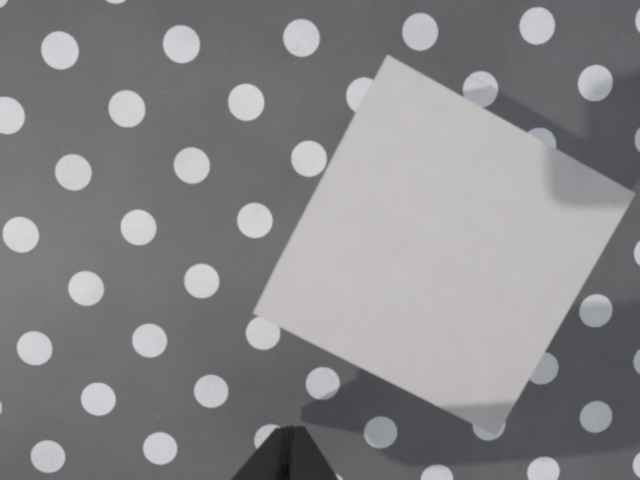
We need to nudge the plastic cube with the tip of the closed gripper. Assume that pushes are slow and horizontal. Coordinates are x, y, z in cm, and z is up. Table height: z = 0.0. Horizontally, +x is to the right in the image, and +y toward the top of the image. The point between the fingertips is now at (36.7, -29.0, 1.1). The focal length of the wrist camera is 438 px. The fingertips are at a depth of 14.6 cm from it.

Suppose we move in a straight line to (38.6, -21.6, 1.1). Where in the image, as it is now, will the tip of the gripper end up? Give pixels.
(348, 209)

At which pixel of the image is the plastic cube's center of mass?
(410, 240)

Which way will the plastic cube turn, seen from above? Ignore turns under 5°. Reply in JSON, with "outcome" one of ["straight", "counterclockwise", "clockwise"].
{"outcome": "clockwise"}

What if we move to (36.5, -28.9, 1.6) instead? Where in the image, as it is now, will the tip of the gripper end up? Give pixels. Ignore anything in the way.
(282, 437)

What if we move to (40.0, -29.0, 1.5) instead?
(392, 438)
